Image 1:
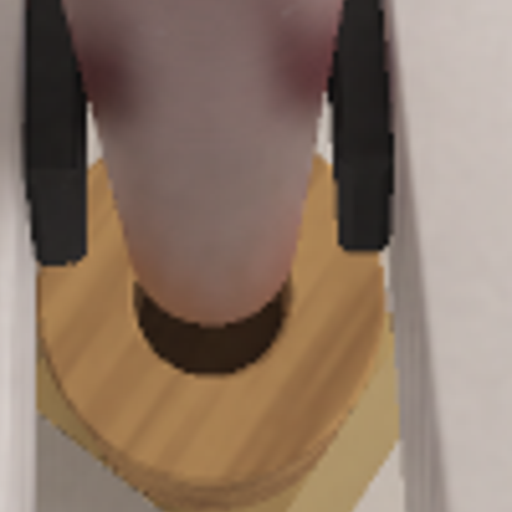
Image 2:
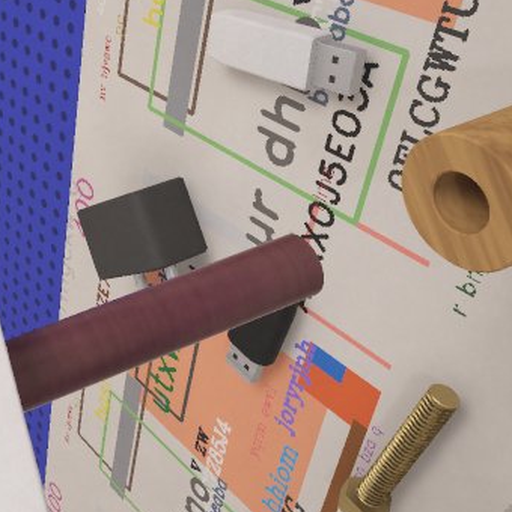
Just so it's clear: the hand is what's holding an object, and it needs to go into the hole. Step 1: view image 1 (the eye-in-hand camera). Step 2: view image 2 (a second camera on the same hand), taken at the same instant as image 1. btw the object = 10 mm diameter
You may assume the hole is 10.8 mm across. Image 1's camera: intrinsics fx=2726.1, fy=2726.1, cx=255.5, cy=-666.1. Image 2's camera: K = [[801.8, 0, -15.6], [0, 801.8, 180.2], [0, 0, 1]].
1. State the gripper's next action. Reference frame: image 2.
It's lined up and straight, so push it straight in.
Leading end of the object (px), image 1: x=212, y=234
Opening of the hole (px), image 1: x=210, y=293
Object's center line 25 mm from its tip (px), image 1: x=210, y=170
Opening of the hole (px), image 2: x=458, y=203
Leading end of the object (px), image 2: x=300, y=264
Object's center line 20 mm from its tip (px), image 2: x=189, y=307
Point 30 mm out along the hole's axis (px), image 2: x=309, y=262
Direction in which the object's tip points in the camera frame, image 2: [0.92, -0.30, 0.25]
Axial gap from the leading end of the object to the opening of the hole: 32 mm
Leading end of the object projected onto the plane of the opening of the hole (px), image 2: x=459, y=202
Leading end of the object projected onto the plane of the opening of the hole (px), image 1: x=214, y=292
